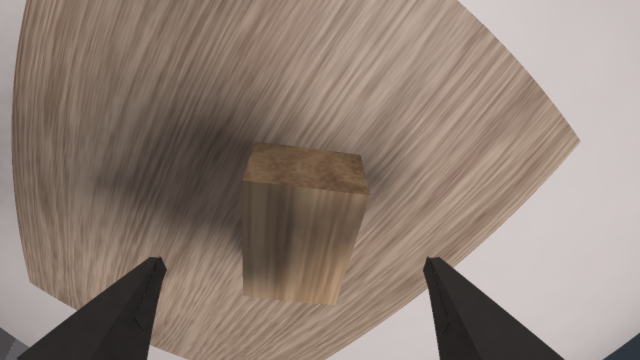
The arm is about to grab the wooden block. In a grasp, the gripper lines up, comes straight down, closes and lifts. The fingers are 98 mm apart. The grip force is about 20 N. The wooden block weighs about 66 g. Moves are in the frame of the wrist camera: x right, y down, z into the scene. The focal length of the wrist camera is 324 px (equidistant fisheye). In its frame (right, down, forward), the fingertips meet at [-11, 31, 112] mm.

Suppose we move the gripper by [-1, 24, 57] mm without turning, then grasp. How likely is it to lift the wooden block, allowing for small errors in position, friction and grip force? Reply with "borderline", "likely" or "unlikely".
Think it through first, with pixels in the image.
Open fingertips: [211, 279] and [388, 279]
Their height above the table: 19 mm
Way in: clear.
The fingers overlap it by 11 mm from their tips.
Width at the pads: 48 mm
Once gripped, the pads press on it head-on.
Weight: about 66 g
Center of mass: [297, 231], 35 mm horizontally from the middle of where it's gripped
The pads can hold that.
Answer: likely

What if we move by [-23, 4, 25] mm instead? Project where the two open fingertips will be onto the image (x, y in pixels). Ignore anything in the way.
[147, 254] and [355, 258]

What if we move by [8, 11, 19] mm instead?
[202, 278] and [427, 276]

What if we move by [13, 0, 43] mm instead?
[226, 243] and [422, 240]
